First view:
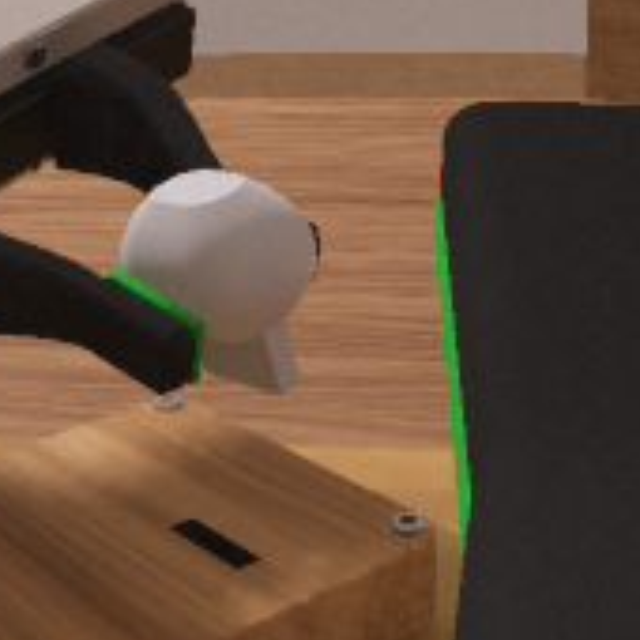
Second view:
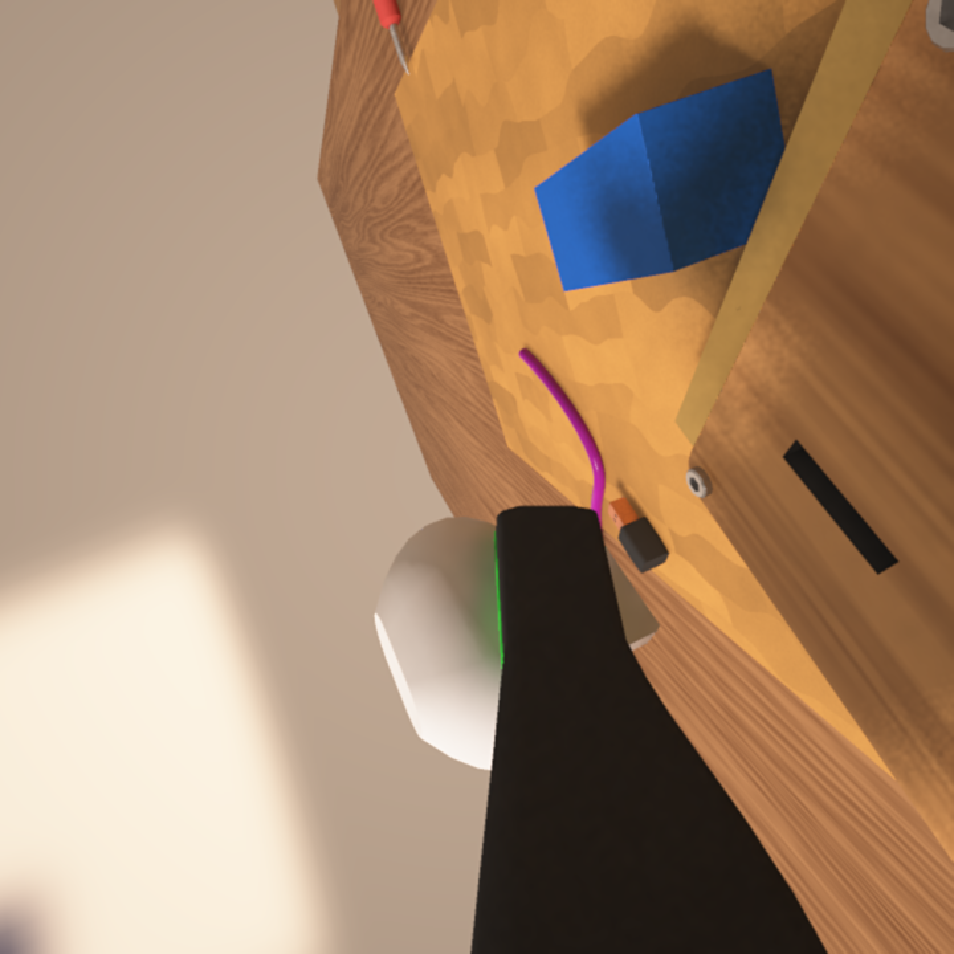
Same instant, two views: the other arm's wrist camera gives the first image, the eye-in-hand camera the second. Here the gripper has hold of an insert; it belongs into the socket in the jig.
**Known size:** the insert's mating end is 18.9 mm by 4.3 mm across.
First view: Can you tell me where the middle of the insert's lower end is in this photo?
(252, 378)
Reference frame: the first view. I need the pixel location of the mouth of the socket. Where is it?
(214, 543)
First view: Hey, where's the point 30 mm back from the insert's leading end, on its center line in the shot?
(203, 207)
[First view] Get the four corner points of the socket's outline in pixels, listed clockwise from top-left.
(168, 527), (193, 517), (262, 559), (237, 570)
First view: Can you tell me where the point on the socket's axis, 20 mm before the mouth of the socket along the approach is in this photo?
(204, 435)
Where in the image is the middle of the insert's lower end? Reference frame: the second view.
(617, 576)
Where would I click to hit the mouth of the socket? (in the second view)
(835, 504)
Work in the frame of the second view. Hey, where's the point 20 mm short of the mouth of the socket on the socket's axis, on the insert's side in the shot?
(707, 564)
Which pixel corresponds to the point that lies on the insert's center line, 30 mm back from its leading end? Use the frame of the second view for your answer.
(422, 662)
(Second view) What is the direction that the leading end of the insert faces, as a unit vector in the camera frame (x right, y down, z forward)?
[0.89, -0.30, 0.33]
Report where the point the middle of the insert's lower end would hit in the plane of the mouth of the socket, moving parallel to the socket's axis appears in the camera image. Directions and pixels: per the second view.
(792, 497)
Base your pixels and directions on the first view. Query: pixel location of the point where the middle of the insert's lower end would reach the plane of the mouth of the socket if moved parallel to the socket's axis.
(264, 539)
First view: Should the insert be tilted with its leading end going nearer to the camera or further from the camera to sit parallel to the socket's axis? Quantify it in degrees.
Nearer, 4.8°
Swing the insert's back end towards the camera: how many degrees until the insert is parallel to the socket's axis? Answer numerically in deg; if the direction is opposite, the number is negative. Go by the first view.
-4.8
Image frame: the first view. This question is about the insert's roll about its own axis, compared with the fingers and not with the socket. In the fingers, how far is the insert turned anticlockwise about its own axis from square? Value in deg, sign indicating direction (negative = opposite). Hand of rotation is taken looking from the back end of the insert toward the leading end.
-9.3
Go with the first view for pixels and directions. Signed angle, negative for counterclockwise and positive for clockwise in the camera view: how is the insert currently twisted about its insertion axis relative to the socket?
-4.1°
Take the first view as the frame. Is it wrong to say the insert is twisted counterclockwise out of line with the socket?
No
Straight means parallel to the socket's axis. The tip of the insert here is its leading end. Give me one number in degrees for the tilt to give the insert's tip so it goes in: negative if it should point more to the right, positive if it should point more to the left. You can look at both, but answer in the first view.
+11.1°
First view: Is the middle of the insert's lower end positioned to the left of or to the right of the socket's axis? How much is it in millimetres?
Right, 8 mm
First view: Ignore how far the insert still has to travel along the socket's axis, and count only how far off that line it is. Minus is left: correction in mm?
-8 mm
